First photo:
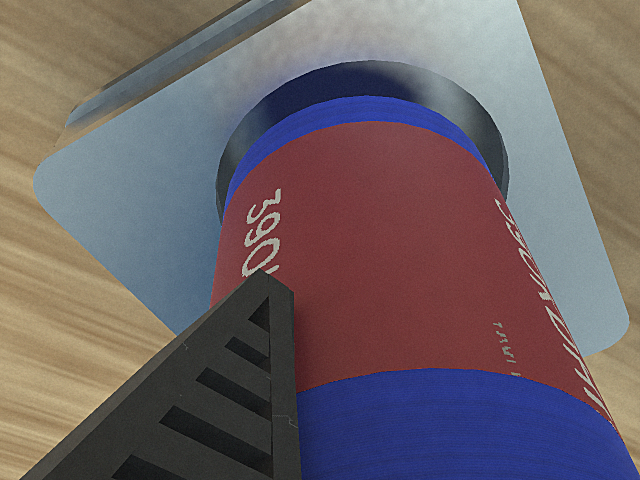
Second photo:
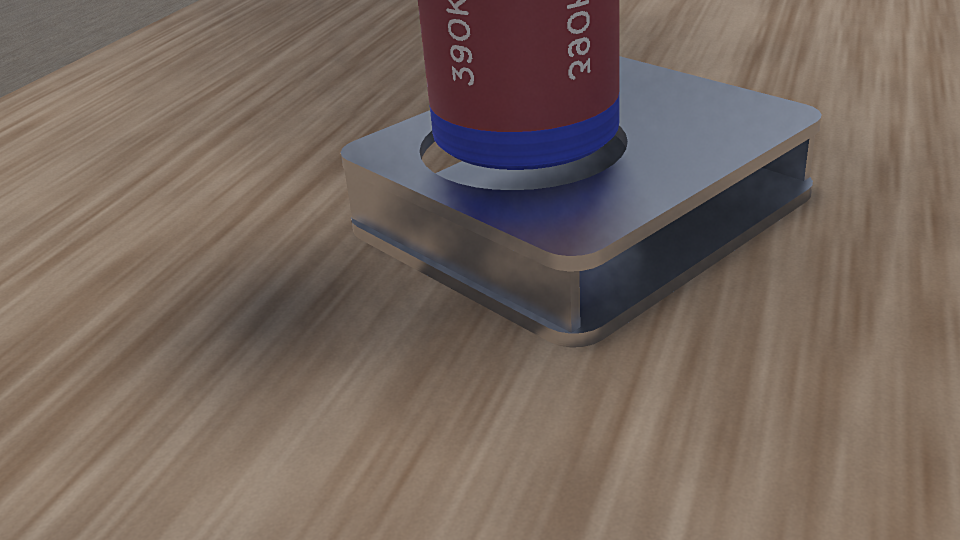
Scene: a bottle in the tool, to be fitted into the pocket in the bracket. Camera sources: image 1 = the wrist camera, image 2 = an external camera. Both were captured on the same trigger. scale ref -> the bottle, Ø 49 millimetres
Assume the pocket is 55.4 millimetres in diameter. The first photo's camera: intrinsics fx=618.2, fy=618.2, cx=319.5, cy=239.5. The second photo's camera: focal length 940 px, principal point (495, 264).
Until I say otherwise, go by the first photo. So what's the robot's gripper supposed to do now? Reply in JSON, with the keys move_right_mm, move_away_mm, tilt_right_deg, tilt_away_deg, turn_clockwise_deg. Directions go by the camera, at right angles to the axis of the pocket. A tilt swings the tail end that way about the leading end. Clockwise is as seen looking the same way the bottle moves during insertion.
{"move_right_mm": 1.2, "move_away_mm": -0.4, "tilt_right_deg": 0, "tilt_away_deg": 0, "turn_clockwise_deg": 0}
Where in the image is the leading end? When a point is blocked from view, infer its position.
(358, 214)
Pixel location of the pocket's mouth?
(362, 201)
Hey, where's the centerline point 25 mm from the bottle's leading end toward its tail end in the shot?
(372, 307)
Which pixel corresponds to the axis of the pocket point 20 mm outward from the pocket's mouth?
(373, 269)
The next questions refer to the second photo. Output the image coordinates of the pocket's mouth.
(522, 142)
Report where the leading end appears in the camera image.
(525, 132)
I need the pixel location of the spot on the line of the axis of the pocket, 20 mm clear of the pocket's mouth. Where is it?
(519, 70)
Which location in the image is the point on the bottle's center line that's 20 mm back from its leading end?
(521, 59)
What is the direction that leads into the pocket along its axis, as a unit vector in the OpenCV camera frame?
[0.06, 0.85, 0.52]
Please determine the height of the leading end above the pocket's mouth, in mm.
3
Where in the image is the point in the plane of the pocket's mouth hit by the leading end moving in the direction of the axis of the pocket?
(526, 143)
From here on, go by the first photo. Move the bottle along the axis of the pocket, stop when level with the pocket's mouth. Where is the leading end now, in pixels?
(356, 203)
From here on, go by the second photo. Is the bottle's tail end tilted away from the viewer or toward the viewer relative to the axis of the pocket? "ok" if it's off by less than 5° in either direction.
ok
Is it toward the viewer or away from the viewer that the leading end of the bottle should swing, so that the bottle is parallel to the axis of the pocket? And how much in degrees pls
0.1° toward
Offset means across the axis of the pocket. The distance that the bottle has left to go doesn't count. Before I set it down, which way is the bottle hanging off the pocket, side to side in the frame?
Right
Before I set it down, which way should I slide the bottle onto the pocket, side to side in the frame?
Left
